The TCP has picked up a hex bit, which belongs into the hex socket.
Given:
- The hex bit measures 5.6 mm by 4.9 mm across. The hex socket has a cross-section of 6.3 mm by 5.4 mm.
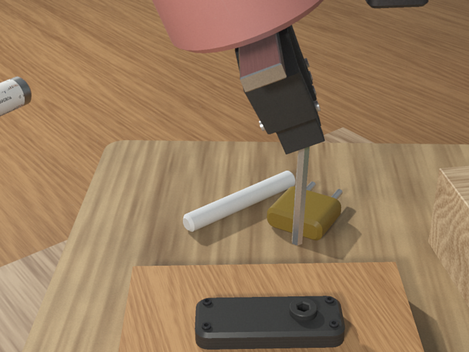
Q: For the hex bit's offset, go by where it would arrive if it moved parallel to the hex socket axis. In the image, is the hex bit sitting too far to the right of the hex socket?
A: No
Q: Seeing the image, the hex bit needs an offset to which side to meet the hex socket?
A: The right
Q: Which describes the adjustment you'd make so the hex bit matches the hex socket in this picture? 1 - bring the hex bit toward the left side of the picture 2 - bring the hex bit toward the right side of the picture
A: 2
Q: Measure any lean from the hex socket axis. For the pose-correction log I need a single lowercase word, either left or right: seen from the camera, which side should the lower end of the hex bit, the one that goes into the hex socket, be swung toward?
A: right
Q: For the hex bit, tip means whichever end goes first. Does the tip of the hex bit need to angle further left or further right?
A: Further right
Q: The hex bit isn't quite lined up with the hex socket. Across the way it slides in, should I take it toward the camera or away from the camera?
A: toward
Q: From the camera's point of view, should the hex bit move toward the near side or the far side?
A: Toward the near side.
